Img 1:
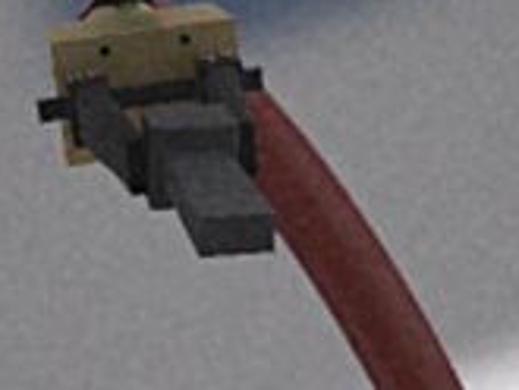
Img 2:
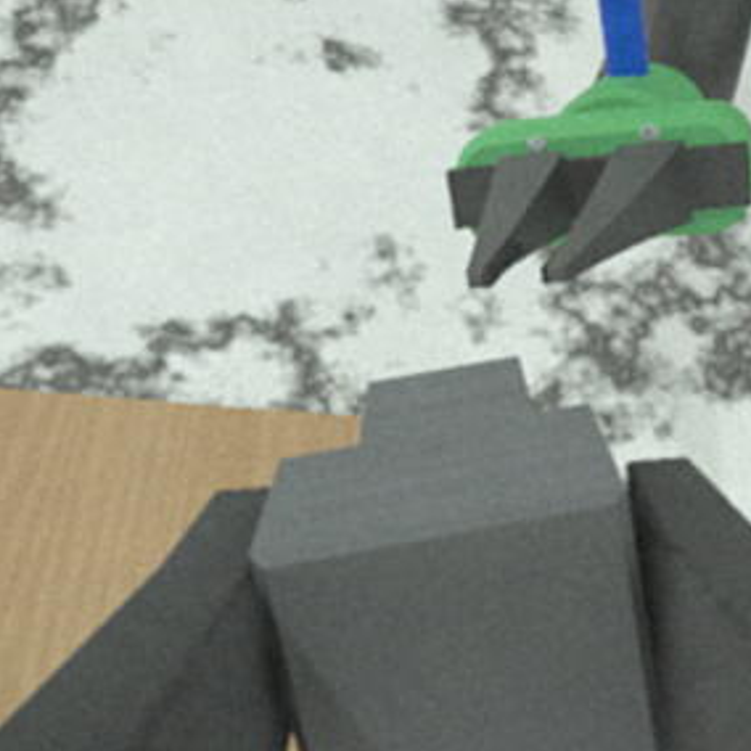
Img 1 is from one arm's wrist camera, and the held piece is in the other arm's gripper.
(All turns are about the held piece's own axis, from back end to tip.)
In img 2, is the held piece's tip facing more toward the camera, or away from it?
Away
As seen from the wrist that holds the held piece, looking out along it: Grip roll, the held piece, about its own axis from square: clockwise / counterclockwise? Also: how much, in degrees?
Counterclockwise, 7°
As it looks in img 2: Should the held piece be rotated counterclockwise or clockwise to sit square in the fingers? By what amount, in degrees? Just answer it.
Clockwise, 7°
